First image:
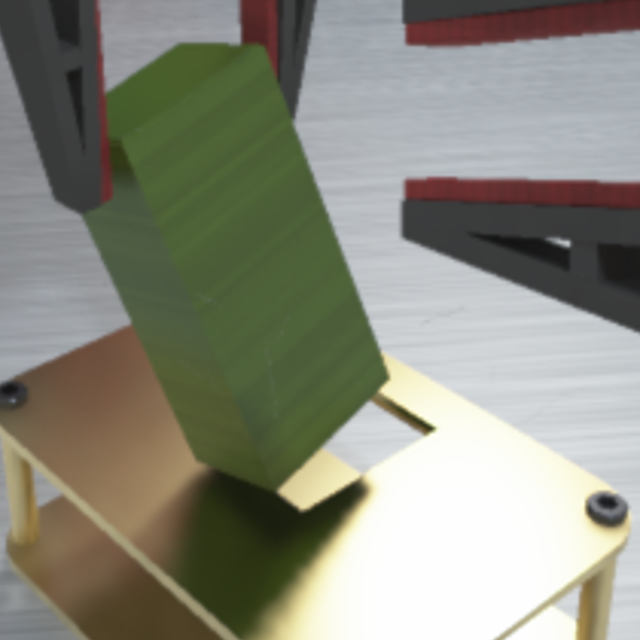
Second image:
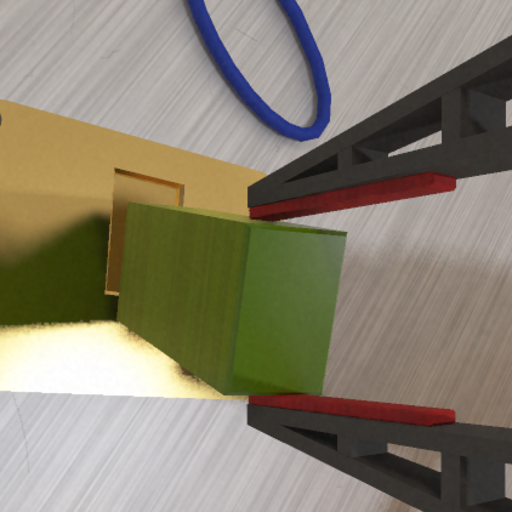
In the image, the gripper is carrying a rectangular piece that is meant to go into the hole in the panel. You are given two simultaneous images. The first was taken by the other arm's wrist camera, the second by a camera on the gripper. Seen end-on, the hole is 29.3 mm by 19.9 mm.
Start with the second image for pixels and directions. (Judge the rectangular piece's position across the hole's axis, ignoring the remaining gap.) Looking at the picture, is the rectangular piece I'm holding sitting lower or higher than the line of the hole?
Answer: lower

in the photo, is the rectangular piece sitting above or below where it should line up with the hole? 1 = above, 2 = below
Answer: 2

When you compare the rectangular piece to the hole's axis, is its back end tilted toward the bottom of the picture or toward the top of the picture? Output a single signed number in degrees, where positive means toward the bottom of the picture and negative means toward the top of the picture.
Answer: 10

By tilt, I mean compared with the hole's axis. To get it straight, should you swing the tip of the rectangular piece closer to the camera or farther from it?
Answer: closer

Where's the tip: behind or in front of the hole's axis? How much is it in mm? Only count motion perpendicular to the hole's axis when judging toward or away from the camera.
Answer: In front, 2.0 mm

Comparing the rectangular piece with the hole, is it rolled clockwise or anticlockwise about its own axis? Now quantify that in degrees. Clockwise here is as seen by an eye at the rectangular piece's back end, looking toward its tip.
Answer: Anticlockwise, 5°
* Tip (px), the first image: x=295, y=423
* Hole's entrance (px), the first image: x=327, y=436
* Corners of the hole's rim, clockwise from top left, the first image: x=222, y=445, x=349, y=376, x=432, y=428, x=303, y=505
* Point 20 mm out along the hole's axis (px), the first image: x=328, y=336
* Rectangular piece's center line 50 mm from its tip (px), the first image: x=183, y=160
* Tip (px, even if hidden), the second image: x=158, y=263
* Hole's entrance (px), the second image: x=146, y=237
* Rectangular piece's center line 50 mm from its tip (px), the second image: x=253, y=300
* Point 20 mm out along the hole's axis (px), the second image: x=195, y=228
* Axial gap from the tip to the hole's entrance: 6.3 mm
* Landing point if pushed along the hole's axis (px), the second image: x=144, y=265
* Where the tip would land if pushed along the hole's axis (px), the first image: x=295, y=454
